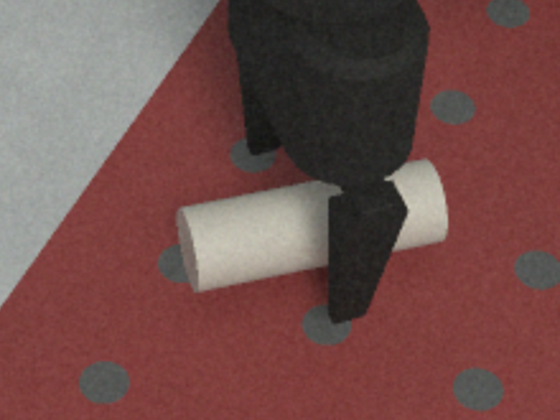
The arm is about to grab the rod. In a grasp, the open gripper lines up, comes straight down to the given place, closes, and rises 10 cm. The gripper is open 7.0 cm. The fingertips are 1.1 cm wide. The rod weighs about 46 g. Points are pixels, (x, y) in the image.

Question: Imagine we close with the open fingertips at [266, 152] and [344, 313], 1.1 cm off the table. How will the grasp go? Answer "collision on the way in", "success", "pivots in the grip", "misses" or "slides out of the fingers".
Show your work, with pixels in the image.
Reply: Way in: clear.
The fingers overlap it by 1.6 cm from their tips.
Width at the pads: 2.8 cm
Once gripped, the pads press on it about 5° from head-on.
Weight: about 46 g
Center of mass: [311, 225], 0.2 cm horizontally from the middle of where it's gripped
The pads can hold that.
Answer: success
